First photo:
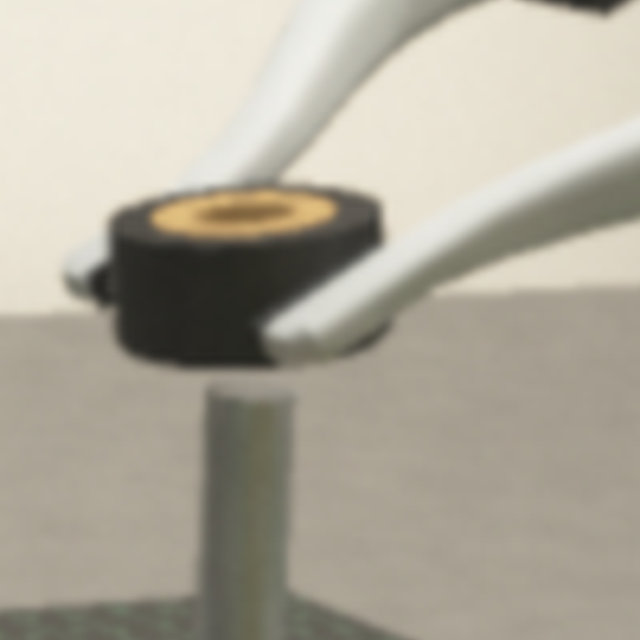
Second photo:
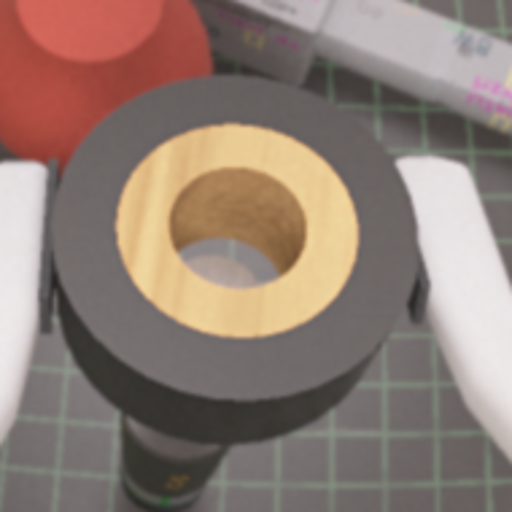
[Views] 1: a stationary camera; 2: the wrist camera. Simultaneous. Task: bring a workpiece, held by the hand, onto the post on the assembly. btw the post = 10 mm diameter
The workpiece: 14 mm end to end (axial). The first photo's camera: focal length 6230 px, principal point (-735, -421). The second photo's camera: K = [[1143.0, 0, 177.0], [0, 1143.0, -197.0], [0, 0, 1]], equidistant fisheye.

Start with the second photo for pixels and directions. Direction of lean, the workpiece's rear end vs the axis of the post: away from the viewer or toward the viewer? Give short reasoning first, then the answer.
If it were straight, the workpiece would be seen about 16° from end-on
It's seen about 24° from end-on
Its rear end leans 24 - 16 = 8° away from the viewer, so its lower end points toward the viewer
Answer: away
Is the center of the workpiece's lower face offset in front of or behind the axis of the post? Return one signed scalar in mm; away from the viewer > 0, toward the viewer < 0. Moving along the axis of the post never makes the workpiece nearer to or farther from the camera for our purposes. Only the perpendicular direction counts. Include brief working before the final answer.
The second photo: lower end at (221, 293), post at (212, 303)
The first photo: lower end at (253, 339), post at (250, 390)
Let g be the gap along the axis, d the offset away from the second photo's camera, and s the offset to the right in the second photo
s ≈ 0.6 mm
In the second photo it looks 1.2 mm out along the axis: 0.27 g + 0.96 d - 0.01 s = 1.2
In the first photo it looks 5.5 mm out along the axis: 0.98 g - 0.06 d + 0.18 s = 5.5
Solving: g = 5.5 mm, d = -0.3 mm
Answer: -0.3
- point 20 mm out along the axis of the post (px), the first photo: (258, 208)
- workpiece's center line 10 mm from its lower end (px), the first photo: (246, 250)
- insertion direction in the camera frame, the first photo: [-0.03, 1.00, 0.07]
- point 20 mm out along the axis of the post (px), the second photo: (229, 240)
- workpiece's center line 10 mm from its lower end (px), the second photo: (233, 247)
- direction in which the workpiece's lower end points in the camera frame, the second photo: [-0.07, 0.74, 0.67]
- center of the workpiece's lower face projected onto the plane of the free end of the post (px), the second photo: (217, 308)
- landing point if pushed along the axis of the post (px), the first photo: (251, 389)
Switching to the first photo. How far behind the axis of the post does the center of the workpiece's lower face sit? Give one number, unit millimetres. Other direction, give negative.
0.6
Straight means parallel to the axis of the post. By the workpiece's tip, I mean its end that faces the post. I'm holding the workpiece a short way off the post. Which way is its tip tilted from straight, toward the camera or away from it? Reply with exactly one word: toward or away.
away
